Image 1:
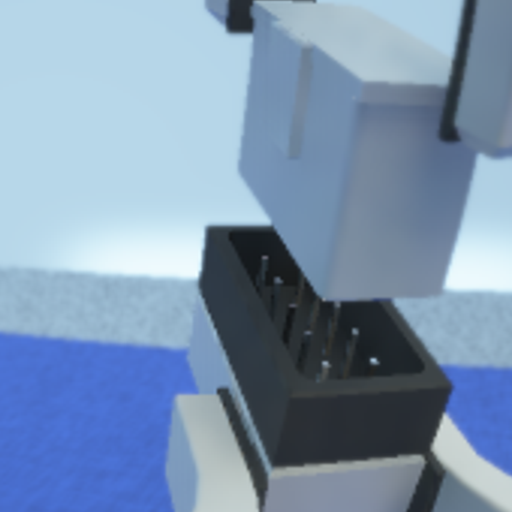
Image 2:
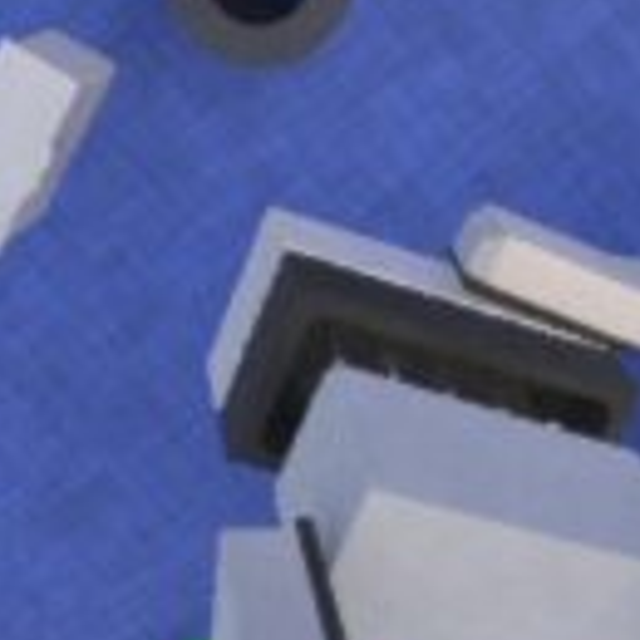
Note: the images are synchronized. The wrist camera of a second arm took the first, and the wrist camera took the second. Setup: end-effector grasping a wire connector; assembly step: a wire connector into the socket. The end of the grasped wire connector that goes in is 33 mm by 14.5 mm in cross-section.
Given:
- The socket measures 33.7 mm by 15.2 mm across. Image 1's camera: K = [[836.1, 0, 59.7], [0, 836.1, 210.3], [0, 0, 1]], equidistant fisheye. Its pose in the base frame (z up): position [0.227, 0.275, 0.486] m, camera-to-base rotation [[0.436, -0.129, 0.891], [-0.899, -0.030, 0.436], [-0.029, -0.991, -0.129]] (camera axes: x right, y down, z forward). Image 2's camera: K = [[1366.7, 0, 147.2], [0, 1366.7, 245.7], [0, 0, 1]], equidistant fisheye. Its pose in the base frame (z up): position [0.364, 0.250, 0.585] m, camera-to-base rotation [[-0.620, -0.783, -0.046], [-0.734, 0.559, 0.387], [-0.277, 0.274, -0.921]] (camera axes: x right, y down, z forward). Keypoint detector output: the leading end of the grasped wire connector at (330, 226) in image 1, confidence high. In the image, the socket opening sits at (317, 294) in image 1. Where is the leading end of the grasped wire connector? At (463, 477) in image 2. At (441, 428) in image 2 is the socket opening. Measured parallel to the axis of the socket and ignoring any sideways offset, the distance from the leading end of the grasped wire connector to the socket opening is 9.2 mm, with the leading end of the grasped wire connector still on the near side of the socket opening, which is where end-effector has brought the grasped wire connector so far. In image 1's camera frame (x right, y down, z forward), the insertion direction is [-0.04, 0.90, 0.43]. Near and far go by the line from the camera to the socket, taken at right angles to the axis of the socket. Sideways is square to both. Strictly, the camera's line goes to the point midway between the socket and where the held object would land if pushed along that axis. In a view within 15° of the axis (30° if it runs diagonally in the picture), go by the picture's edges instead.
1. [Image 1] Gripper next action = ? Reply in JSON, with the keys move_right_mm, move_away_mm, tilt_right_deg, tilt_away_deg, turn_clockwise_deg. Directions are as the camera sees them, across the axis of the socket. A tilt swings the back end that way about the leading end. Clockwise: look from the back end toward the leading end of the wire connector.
{"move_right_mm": 0.2, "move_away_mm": 0.1, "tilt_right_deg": 0, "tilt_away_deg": 0, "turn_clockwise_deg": 0}

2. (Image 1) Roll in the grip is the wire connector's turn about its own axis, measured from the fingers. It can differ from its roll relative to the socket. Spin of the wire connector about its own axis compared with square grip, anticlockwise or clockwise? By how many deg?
Clockwise, 17 degrees

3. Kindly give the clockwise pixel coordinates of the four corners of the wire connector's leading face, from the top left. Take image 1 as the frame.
(234, 169), (335, 170), (447, 298), (320, 303)

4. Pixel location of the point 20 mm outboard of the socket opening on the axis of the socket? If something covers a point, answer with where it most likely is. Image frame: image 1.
(348, 139)

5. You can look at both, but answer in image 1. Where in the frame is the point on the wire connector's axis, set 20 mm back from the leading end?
(358, 59)

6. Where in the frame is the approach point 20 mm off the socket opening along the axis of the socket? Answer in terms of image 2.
(494, 537)

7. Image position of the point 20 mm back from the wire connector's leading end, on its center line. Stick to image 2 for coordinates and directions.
(521, 601)

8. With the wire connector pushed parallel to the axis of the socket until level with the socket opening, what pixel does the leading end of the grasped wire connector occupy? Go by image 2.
(440, 430)

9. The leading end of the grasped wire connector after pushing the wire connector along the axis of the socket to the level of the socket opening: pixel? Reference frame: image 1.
(315, 294)
